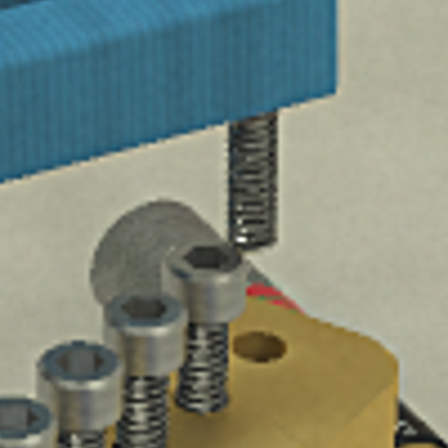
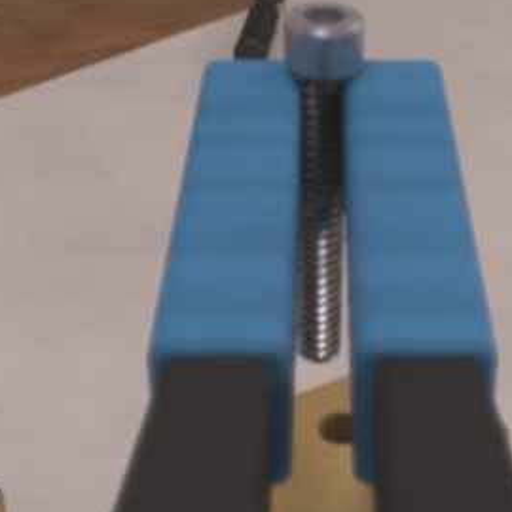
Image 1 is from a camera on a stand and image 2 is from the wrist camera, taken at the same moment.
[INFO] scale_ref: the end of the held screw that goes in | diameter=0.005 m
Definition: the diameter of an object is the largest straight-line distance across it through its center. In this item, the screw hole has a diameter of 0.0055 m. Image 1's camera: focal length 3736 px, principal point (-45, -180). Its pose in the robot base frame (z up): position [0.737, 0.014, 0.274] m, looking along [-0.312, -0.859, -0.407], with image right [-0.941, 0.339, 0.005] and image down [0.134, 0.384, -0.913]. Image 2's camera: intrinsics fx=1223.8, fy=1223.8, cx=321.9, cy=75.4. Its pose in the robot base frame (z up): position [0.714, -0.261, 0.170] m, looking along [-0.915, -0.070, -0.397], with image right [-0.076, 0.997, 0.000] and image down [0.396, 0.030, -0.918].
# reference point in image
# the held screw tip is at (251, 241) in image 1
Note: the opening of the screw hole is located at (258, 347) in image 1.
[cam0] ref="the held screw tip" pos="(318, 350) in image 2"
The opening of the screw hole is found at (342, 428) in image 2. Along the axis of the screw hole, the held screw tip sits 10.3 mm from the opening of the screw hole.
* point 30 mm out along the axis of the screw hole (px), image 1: (270, 72)
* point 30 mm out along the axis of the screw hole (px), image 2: (343, 192)
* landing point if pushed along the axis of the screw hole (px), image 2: (318, 427)
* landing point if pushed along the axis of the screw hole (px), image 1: (247, 333)
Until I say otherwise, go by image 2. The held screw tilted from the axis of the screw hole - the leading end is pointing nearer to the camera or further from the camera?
further
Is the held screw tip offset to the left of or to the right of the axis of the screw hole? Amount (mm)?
left, 2.6 mm
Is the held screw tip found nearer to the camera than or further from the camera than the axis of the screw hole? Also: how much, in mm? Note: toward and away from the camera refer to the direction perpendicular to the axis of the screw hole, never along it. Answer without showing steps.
further, 0.2 mm
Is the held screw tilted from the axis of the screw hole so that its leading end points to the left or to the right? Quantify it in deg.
left, 0.9°
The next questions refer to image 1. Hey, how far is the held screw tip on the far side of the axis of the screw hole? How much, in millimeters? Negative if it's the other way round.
2.3
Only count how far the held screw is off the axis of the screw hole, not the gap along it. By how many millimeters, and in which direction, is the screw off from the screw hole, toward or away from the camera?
2.3 mm away from the camera
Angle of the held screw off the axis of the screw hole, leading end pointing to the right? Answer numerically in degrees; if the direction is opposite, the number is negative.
1.6
